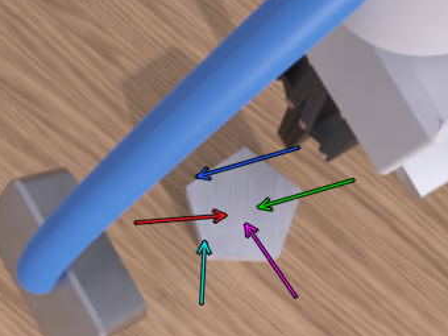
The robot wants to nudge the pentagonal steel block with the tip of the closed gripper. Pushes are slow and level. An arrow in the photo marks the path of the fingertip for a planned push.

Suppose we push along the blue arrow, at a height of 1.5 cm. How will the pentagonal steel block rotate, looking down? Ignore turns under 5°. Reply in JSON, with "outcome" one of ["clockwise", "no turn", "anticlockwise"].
{"outcome": "anticlockwise"}
